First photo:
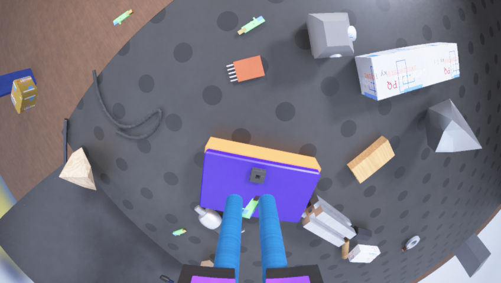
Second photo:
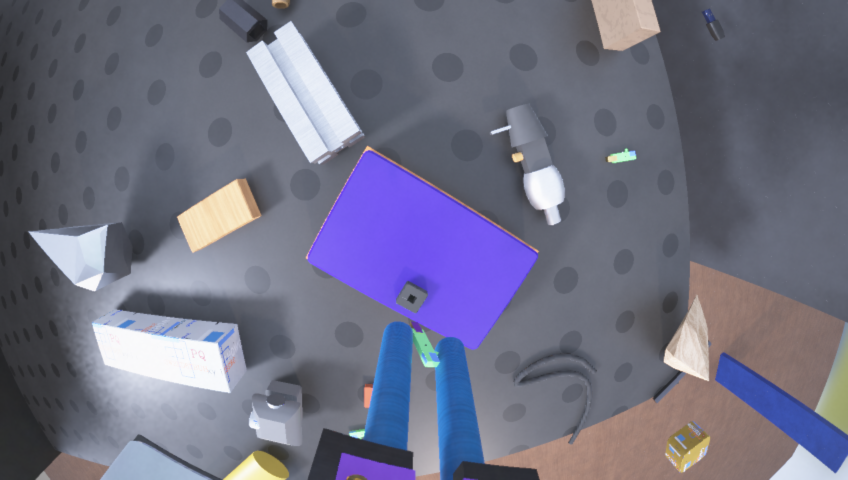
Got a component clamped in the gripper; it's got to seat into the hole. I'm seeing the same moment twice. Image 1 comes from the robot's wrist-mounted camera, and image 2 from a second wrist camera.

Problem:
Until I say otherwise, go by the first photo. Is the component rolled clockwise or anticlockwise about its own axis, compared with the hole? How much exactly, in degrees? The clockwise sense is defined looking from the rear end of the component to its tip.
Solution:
Can't tell exactly from this view: somewhere between 3° anticlockwise and 40° anticlockwise. I'd look again from closer, or from another side.
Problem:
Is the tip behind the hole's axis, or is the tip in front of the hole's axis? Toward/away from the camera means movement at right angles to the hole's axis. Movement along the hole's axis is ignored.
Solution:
In front
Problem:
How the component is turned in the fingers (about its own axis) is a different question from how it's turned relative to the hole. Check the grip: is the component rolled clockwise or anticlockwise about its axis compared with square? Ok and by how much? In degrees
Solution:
Hard to tell from this view: somewhere between 23° clockwise and 14° anticlockwise. A closer look or another angle would help.
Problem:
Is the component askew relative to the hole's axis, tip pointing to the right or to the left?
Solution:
Right
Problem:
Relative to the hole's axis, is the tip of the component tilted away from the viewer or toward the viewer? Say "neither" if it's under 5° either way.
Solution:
Away
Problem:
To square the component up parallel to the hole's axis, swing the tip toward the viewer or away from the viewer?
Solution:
Toward
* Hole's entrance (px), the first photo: [257, 177]
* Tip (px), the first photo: [258, 197]
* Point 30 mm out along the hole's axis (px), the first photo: [257, 198]
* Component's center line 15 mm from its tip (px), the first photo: [251, 207]
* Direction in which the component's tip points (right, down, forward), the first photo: [0.35, -0.24, 0.91]
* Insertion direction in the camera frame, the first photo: [0.02, -0.39, 0.92]
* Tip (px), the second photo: [412, 324]
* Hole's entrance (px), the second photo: [411, 298]
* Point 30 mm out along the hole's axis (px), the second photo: [413, 322]
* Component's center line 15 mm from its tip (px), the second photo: [423, 346]
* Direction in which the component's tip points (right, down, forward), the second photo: [-0.32, -0.40, 0.86]
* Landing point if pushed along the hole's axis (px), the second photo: [411, 300]
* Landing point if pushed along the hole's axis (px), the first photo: [257, 176]
